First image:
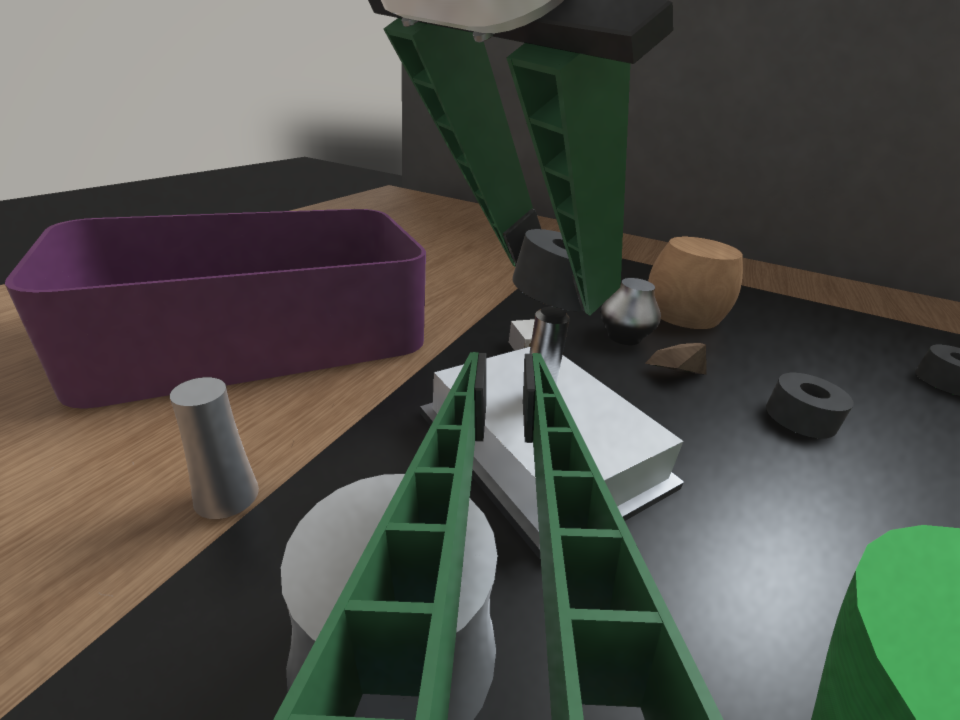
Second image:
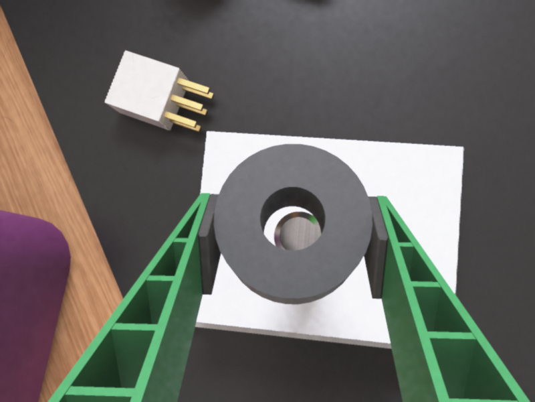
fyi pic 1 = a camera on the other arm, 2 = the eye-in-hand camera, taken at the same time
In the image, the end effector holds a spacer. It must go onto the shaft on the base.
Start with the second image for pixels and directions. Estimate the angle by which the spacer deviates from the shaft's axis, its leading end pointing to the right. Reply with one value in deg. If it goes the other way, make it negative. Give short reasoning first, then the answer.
Leading end at x=292, y=234
20 mm back along its center line: x=292, y=218
If it were straight, that would be at x=285, y=229
The difference has a component of 6.9 px to the right
At about 4.02 px/mm, that's 6.9 / 4.02 = 1.7 mm
Its rear end leans asin(1.7 / 20) = 5° that way, so its leading end points to the left
Answer: -5
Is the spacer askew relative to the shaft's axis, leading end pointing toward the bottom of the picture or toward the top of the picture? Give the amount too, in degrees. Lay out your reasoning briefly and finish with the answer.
Leading end at x=292, y=234
20 mm back along its center line: x=292, y=218
If it were straight, that would be at x=285, y=229
The difference has a component of 11.2 px toward the top of the picture
At about 4.04 px/mm, that's 11.2 / 4.04 = 2.8 mm
Its rear end leans asin(2.8 / 20) = 8° that way, so its leading end points toward the bottom of the picture
Answer: Down, 8 degrees
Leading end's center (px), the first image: x=555, y=290
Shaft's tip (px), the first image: x=553, y=312
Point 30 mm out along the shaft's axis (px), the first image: x=564, y=246
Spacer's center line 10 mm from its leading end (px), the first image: x=562, y=269
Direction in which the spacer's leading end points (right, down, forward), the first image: [-0.24, 0.84, 0.49]
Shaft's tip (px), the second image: x=298, y=236
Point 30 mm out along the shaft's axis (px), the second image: x=289, y=229
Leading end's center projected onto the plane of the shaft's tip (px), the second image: x=295, y=236
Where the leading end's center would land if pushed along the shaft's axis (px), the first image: x=551, y=311
